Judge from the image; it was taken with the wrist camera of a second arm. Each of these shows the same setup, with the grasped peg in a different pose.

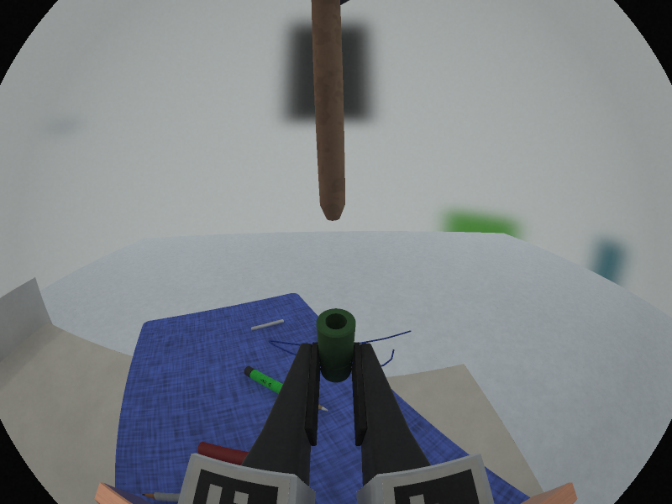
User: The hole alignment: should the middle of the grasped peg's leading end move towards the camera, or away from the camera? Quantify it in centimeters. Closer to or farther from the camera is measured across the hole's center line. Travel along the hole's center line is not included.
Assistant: Towards, 0.2 cm
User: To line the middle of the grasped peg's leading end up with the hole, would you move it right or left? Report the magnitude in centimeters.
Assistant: Right, 0.1 cm

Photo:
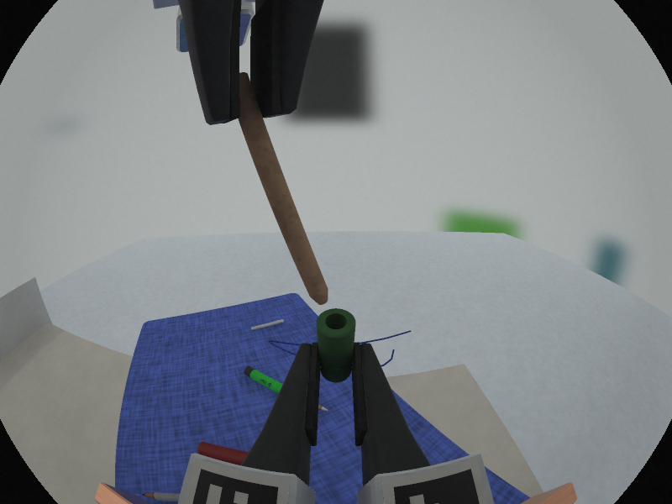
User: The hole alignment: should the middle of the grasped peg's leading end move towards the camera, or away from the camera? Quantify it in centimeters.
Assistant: Towards, 0.2 cm
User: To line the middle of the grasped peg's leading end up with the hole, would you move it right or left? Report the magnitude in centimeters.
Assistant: Right, 0.3 cm

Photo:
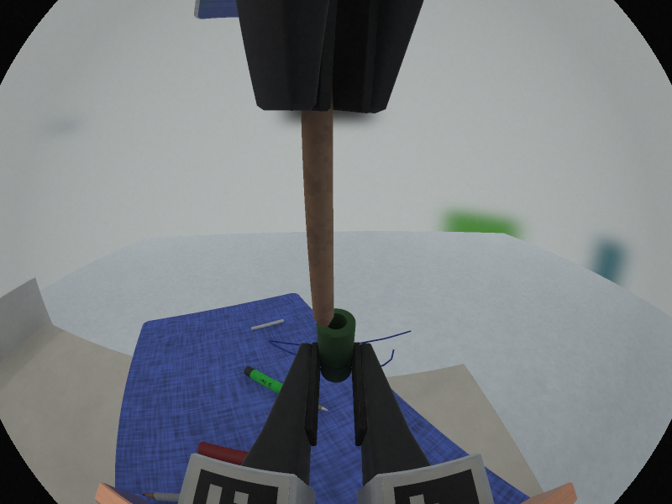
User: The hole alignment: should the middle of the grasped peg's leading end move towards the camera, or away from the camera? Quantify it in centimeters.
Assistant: Away, 0.3 cm
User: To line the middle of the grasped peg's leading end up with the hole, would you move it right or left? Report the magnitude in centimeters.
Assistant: Right, 0.3 cm

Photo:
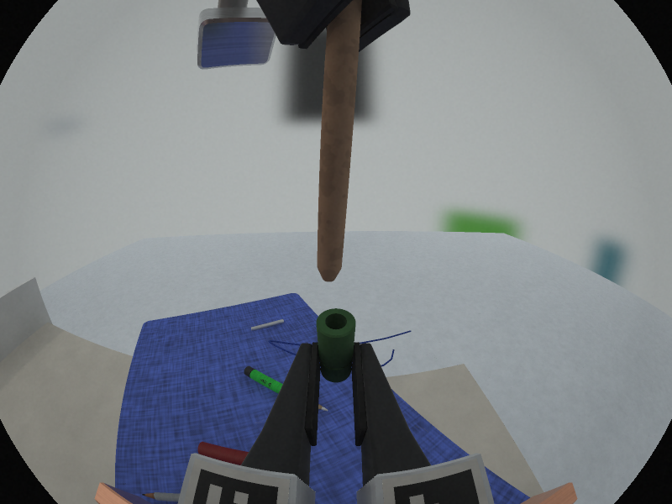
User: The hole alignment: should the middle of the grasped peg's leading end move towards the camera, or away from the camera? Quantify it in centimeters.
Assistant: Away, 0.3 cm
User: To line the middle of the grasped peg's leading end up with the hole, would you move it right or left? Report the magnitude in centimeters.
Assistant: Right, 0.1 cm

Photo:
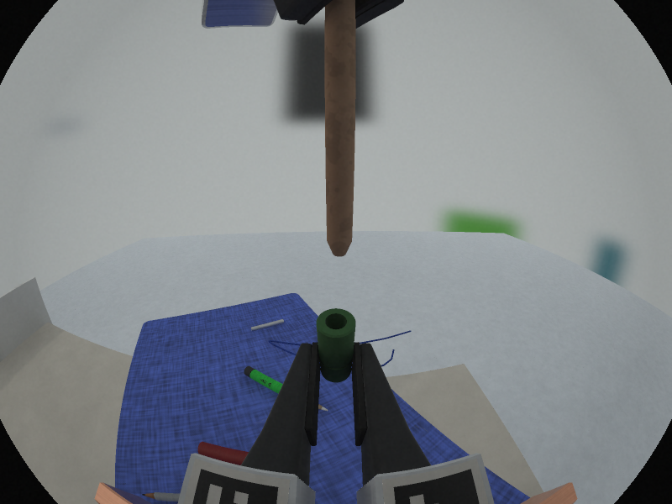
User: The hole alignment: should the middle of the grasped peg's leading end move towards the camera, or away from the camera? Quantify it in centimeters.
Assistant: Away, 0.1 cm
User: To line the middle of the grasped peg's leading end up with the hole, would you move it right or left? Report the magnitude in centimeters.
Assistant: Left, 0.1 cm

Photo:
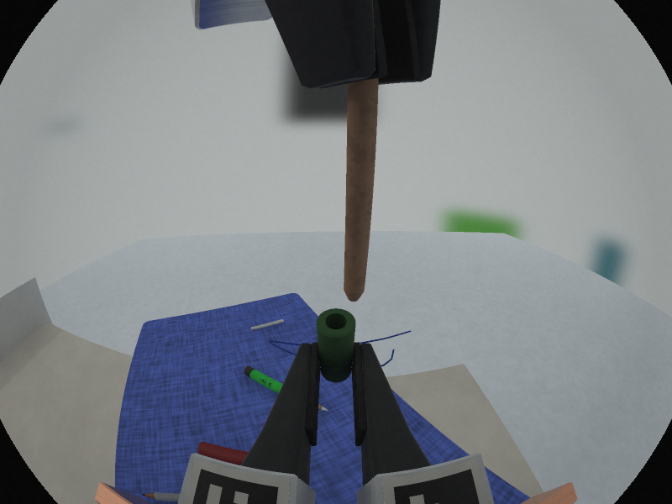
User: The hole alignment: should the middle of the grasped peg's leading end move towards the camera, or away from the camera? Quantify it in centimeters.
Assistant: Towards, 0.1 cm
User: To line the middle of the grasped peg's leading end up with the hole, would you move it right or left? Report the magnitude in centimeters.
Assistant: Left, 0.4 cm
